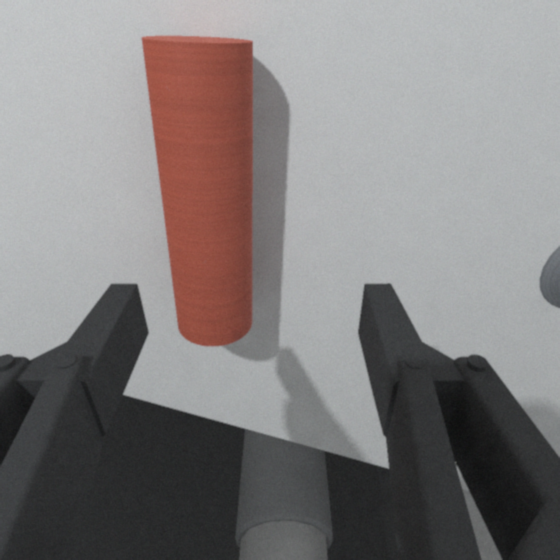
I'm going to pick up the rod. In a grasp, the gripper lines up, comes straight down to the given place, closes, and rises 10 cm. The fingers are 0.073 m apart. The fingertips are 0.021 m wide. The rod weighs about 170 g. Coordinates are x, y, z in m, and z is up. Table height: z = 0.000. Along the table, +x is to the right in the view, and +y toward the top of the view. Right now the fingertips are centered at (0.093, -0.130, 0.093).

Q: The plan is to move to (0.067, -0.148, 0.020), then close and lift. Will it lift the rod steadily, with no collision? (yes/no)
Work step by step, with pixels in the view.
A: Open fingertips: (141, 251) and (283, 251)
Their height above the table: 0.020 m
Way in: clear.
The fingers overlap it by 0.022 m from their tips.
Width at the pads: 0.040 m
Once gripped, the pads press on it head-on.
Weight: about 170 g
Center of mass: (208, 207), 0.024 m horizontally from the middle of where it's gripped
The pads can hold that.
Answer: yes
